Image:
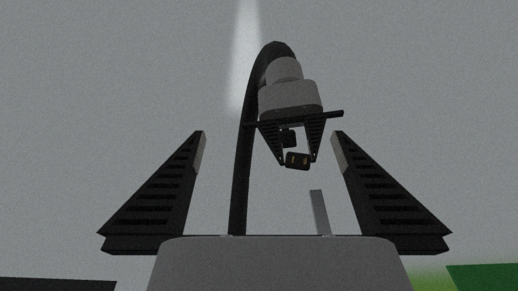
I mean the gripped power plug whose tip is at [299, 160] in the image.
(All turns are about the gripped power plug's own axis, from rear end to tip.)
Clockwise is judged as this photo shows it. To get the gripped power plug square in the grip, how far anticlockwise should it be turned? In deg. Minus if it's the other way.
+14
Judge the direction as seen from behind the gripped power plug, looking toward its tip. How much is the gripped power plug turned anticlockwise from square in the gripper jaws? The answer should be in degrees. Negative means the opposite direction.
+14
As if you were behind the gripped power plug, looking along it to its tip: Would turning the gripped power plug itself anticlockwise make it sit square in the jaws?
No
